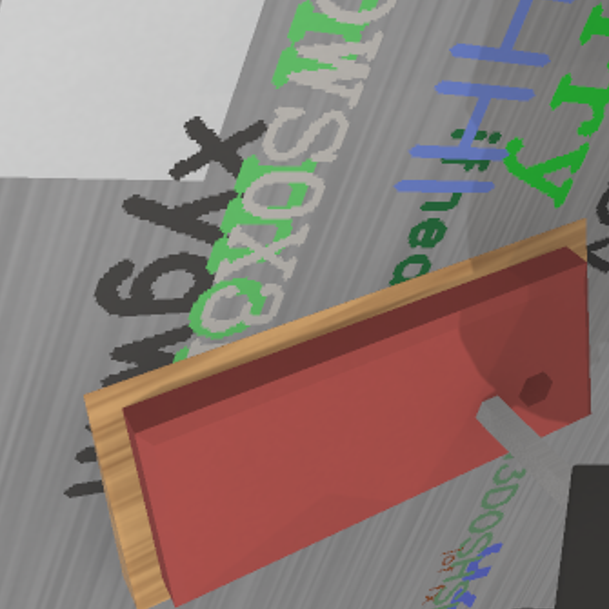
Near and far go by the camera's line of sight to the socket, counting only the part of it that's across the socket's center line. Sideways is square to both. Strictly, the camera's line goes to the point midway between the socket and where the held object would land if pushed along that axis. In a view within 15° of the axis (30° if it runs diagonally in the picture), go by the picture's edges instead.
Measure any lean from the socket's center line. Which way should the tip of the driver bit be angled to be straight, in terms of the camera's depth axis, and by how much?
Toward the camera, 3°
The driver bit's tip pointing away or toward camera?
away
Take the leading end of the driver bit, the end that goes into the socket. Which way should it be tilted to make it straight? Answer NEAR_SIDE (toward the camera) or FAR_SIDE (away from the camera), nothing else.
NEAR_SIDE
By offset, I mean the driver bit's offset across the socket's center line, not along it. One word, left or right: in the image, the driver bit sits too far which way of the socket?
left
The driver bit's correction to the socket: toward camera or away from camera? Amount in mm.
Away from camera, 3 mm.
